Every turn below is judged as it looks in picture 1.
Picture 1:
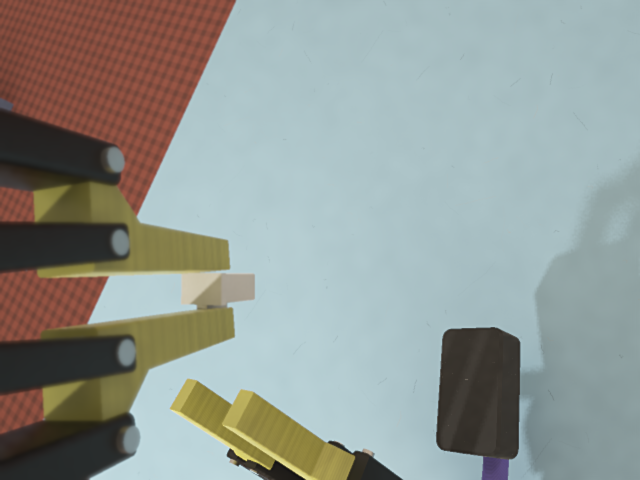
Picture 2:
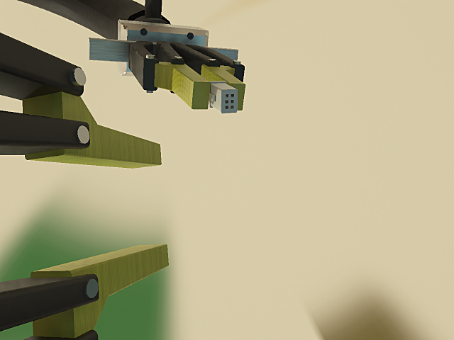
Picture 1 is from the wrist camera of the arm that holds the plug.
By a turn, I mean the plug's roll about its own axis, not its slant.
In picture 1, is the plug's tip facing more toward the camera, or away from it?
Away
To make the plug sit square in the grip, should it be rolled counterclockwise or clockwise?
Counterclockwise
